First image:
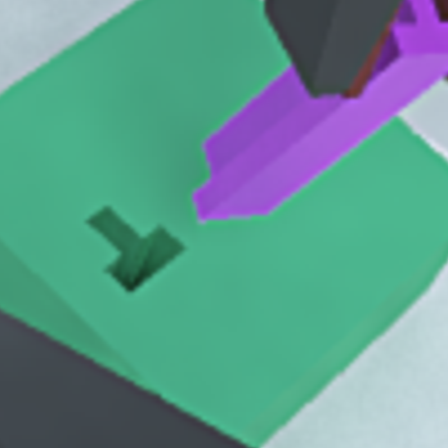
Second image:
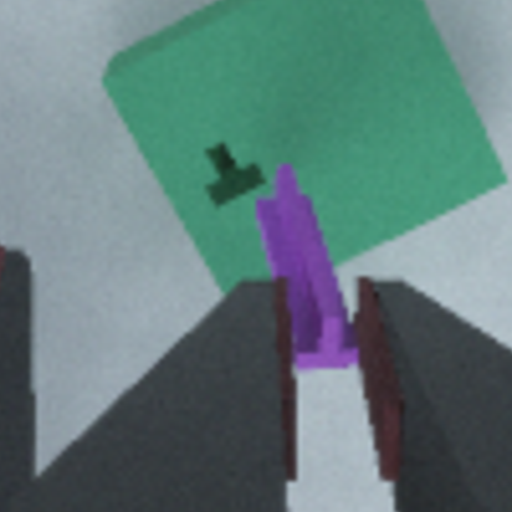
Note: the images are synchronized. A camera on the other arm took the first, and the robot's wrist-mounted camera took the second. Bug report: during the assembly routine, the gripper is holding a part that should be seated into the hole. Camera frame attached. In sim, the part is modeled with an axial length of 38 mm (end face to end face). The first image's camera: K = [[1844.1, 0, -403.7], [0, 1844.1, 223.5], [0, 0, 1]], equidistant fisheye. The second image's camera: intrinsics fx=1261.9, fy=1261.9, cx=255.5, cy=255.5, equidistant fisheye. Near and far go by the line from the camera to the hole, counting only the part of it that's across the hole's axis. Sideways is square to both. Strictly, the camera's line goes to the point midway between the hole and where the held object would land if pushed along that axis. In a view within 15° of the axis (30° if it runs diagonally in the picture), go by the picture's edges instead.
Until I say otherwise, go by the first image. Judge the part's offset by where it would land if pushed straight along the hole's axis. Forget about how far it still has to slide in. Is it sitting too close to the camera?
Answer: No

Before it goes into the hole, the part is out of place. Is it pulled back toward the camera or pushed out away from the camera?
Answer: Pushed out

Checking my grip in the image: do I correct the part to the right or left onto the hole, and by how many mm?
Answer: Left, 6.3 mm

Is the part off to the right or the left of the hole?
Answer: It's off to the right.

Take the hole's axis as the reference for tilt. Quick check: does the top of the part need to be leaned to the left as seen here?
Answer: Yes.

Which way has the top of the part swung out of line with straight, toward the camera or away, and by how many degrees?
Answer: Toward the camera, 6°

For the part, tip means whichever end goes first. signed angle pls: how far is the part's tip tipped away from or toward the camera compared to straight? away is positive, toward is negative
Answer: +6°

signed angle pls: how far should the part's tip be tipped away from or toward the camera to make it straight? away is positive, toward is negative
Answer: -6°

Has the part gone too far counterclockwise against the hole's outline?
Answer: No
